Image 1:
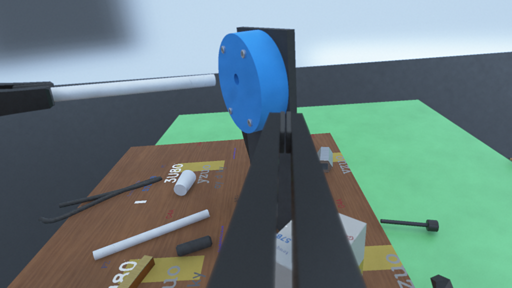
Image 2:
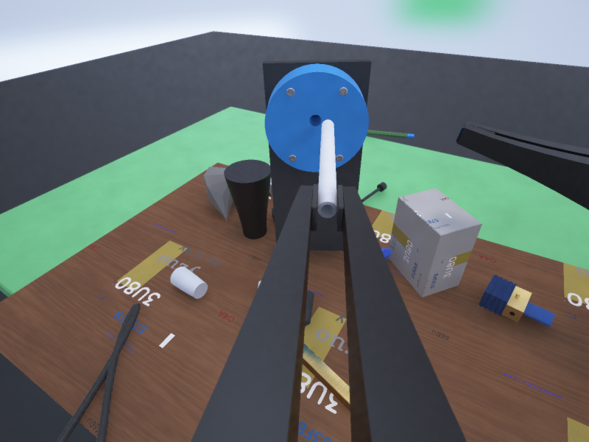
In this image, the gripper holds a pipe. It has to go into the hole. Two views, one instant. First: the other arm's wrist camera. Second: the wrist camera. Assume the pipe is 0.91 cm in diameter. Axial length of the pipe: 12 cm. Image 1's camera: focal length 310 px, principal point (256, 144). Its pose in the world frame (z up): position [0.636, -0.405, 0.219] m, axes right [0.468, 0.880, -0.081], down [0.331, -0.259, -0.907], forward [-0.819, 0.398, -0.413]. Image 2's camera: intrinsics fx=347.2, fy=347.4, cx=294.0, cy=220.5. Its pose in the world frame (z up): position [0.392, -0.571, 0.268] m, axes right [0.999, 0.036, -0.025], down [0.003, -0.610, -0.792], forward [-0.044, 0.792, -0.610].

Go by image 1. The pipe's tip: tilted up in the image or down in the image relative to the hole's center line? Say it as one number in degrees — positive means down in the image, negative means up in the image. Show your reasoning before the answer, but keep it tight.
Tip at (213, 80)
50 mm back along its center line: (147, 86)
If it were straight, that would be at (148, 92)
The difference has a component of 6.5 px up in the image
At about 1.43 px/mm, that's 6.5 / 1.43 = 4.5 mm
Its tail end leans asin(4.5 / 50) = 5° that way, so its tip points down in the image
Final answer: 5
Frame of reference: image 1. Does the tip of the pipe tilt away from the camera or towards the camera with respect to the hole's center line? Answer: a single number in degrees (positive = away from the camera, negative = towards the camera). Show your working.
If it were straight, the pipe would be seen about 71° from end-on
It's seen about 73° from end-on
Its tail end leans 73 - 71 = 2° away from the camera, so its tip points towards the camera
Final answer: -2
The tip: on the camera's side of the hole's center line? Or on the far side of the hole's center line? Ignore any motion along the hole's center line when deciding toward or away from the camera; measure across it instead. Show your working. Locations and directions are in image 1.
Image 1: tip at (213, 80), hole at (236, 79)
Image 2: tip at (327, 125), hole at (315, 120)
Let g be the gap along the axis, d the offset away from image 1's camera, and s the offset downward in image 1
s ≈ -2.9 mm
In image 1 it looks 17.4 mm out along the axis: 0.92 g + 0.39 d = 17.4
In image 2 it looks 9.0 mm across the axis (right is positive): -0.98 d + 0.19 s = 9.0
Solving: g = 23.0 mm, d = -9.7 mm
Final answer: Camera's side
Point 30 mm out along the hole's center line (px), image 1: (202, 86)
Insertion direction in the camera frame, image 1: [0.88, -0.26, 0.40]
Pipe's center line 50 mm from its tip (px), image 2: (327, 151)
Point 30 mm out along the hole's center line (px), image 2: (315, 136)
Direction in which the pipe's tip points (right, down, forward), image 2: [0.08, -0.54, 0.84]
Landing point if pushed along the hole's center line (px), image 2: (326, 114)
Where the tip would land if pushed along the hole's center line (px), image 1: (240, 75)
